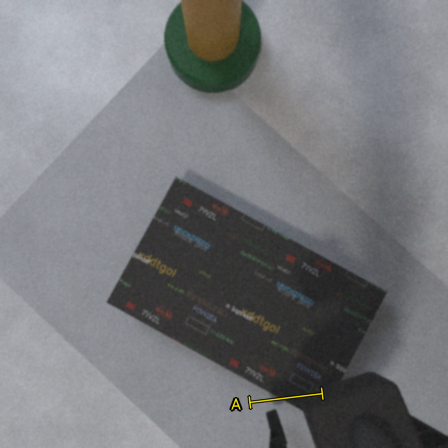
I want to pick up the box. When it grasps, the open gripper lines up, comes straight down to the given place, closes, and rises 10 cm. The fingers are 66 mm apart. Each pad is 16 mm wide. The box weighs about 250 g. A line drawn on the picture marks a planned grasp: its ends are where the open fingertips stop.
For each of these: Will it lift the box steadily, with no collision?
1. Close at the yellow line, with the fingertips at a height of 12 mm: No
